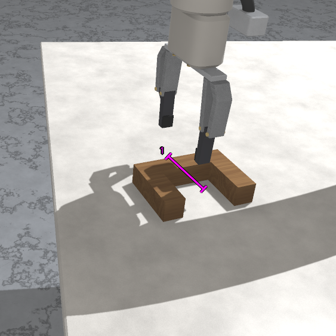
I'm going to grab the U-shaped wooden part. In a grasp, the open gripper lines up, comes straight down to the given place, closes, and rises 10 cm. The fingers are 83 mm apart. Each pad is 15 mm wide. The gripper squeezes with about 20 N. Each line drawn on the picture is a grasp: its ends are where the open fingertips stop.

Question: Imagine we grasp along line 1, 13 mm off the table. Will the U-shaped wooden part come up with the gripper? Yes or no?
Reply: Yes
